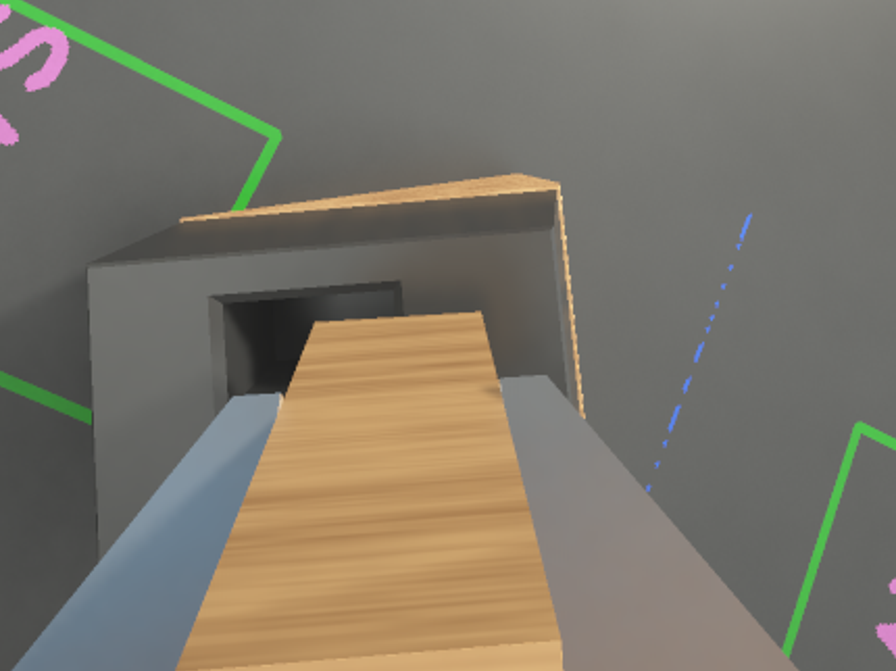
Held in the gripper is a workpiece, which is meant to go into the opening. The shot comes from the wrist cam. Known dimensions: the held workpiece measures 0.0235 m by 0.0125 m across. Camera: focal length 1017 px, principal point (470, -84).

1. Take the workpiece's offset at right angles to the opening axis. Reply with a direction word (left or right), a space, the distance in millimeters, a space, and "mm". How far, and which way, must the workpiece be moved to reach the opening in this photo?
left 15.4 mm
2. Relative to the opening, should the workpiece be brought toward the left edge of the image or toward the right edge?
It should be brought toward the left edge.
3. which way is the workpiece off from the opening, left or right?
right
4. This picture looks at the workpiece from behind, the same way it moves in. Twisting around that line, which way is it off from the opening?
Clockwise.
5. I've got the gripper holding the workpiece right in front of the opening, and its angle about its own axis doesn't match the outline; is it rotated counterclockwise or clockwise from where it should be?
It's rotated 3° clockwise from where it should be.
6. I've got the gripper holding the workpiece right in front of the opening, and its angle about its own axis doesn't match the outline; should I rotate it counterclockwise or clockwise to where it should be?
Rotate it 3° counterclockwise.
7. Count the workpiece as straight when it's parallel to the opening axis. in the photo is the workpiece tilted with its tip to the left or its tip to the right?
left
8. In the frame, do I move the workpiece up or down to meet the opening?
down
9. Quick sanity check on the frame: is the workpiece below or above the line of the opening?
Above
